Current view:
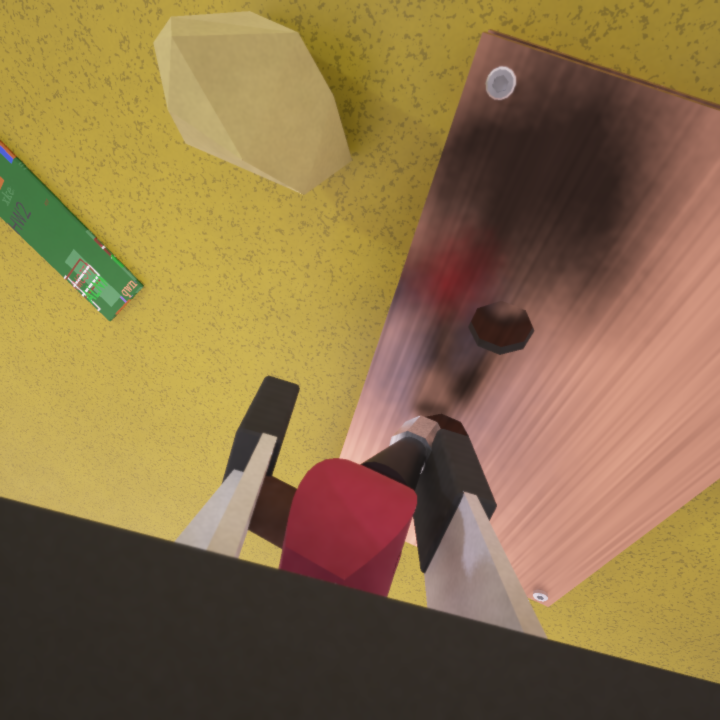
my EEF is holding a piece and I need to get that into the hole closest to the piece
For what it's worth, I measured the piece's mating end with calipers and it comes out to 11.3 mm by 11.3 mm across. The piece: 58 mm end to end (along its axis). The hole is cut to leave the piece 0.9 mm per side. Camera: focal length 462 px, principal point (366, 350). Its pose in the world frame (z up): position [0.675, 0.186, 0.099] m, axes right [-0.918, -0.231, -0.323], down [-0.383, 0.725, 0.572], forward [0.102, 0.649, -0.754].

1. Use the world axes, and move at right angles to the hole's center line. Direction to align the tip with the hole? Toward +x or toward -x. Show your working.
Move to the right ≈ 4.5 mm, along [-0.99, -0.13, 0.00]
Move further from the camera ≈ 1.3 mm, along [-0.13, 0.99, 0.00]
x: 4.5 × -0.99 + 1.3 × -0.13 = -4.6 mm
So: -x

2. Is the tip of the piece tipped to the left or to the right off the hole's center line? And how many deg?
Right, 9 degrees

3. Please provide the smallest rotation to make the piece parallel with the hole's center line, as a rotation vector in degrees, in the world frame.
[-18, -12, 0]

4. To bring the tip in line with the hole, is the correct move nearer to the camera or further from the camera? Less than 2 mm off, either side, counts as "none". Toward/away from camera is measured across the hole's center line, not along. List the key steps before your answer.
Tip at (423, 436), hole at (442, 432)
Gap along the axis ≈ 4.6 mm
Pushed straight in, it lands at (427, 424)
Its miss has a component of 3.4 px nearer to the camera
Scale that way ≈ 2.57 px/mm
Offset = 3.4 / 2.57 = 1.3 mm
So: none

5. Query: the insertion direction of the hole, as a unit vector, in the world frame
[0.00, 0.00, -1.00]

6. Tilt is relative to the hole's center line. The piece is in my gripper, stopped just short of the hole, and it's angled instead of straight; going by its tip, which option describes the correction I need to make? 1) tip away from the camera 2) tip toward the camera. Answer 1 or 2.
2

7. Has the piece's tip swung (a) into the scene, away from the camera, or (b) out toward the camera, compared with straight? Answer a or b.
a

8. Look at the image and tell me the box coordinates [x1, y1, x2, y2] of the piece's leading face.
[403, 416, 444, 456]

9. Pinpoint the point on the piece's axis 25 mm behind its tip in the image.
(388, 483)

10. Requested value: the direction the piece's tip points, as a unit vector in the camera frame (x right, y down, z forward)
[0.41, -0.24, 0.88]

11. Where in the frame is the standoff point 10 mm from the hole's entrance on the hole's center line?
(435, 460)
